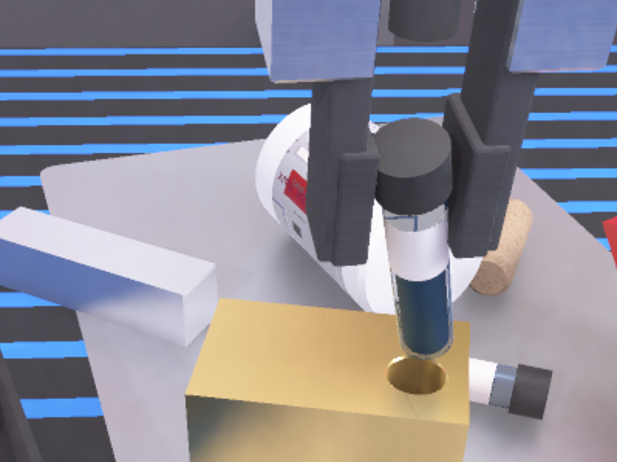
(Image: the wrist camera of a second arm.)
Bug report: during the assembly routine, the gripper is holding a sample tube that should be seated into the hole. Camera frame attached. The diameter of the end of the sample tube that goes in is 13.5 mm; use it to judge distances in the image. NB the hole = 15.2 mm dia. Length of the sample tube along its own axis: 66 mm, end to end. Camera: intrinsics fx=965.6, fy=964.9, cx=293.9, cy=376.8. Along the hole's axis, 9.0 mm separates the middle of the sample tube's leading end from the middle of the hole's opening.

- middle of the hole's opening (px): (416, 374)
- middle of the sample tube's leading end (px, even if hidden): (426, 339)
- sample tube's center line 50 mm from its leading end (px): (413, 203)
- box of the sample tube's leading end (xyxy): [402, 320, 450, 359]
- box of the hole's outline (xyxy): [386, 356, 446, 393]
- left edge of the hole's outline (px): (386, 370)
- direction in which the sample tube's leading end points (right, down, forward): [0.17, 0.54, 0.83]
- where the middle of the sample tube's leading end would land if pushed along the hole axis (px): (422, 367)

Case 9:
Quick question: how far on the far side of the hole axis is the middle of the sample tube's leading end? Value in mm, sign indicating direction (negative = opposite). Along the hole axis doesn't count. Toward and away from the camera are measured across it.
3.1

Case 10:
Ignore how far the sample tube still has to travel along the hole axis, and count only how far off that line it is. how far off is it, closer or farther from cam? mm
farther, 3.1 mm

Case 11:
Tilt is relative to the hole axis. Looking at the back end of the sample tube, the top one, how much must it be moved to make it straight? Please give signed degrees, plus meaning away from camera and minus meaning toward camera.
+20°

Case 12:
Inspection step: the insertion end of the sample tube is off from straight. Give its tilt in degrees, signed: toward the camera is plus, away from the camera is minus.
-20°

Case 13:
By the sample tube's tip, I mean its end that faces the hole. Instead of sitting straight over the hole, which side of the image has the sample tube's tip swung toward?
Right
